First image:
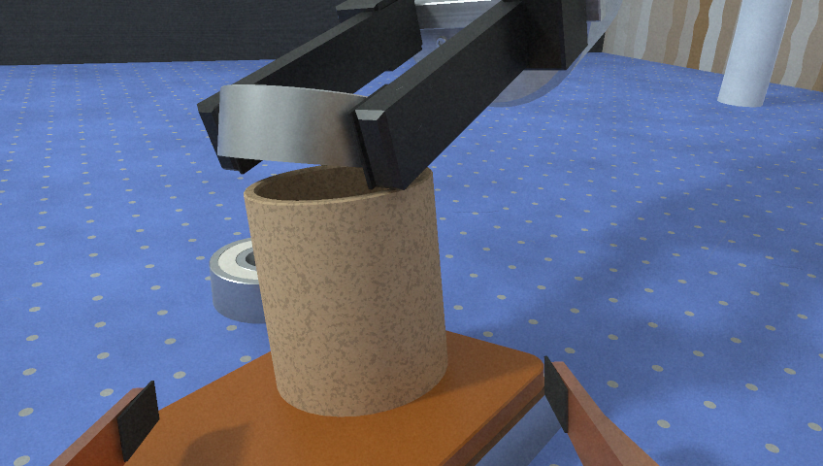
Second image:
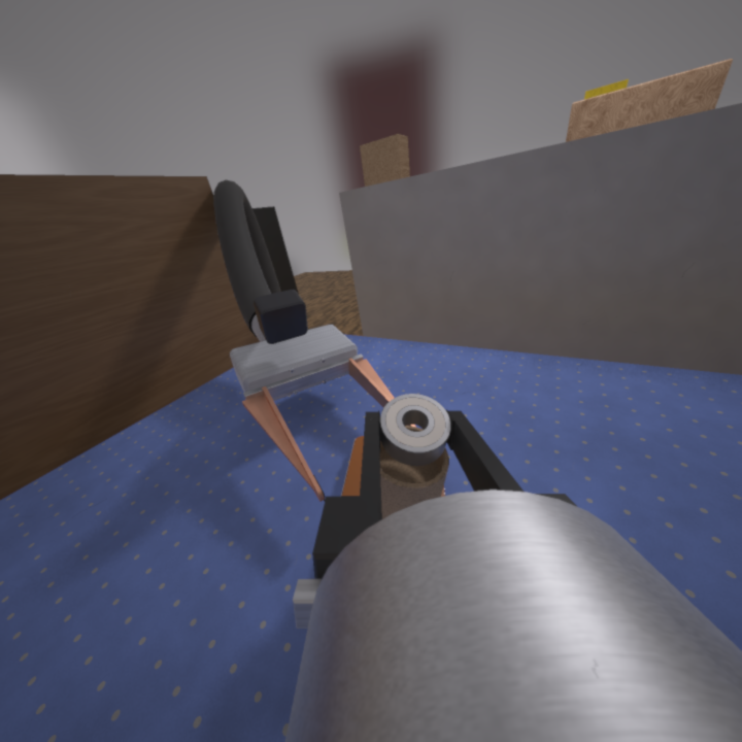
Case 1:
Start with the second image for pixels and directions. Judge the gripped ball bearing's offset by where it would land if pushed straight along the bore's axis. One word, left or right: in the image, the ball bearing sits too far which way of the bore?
right
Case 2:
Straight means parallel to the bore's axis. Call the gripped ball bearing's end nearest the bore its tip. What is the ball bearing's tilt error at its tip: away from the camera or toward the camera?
The tip is off by 14° away from the camera.
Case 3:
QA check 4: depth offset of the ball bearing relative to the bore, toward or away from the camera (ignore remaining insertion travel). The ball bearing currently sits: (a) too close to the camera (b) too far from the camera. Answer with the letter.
b
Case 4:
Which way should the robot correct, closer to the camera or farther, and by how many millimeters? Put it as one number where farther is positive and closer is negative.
-9 mm
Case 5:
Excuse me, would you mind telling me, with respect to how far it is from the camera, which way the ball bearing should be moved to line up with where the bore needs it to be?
Nearer the camera
